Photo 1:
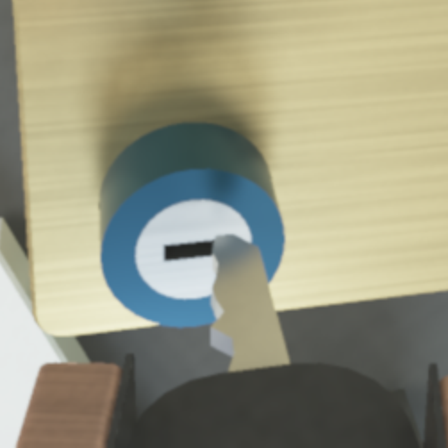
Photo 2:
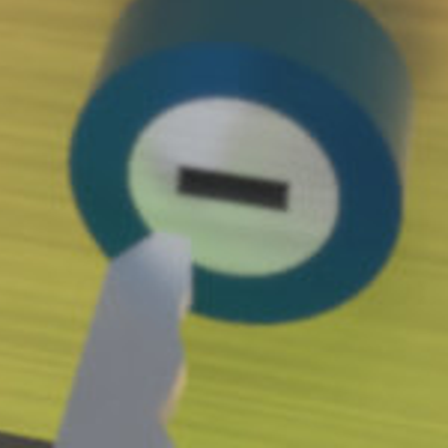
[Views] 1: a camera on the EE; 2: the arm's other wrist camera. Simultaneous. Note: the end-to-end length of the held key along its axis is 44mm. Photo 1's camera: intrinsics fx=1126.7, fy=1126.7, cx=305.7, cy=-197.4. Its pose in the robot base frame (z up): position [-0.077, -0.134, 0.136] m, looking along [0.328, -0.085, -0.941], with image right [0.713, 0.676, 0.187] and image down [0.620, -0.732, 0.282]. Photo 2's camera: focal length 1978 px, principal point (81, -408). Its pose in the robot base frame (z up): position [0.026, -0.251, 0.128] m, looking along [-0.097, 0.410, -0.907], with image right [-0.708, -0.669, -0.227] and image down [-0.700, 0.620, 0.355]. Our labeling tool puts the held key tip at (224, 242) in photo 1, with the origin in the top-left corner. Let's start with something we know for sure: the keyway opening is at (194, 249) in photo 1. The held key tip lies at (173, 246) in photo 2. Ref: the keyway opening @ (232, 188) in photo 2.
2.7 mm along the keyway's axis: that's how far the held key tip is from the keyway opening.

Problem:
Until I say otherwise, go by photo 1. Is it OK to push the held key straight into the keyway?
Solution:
Not yet. Tilt the held key's rear end 5 degrees away from the camera, pivoting on its tip. Shift the held key 3.2 mm left and 2.2 mm away from the camera. Then push it straight in.
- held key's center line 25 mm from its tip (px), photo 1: (261, 411)
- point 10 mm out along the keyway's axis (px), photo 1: (203, 315)
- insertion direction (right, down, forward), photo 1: [-0.19, -0.28, 0.94]
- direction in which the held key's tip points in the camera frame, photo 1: [-0.19, -0.19, 0.96]
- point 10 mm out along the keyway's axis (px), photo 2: (203, 304)
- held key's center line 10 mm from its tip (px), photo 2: (137, 381)
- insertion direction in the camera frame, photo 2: [0.23, -0.35, 0.91]
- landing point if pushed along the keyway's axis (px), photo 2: (181, 216)
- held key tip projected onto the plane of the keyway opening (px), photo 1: (221, 225)
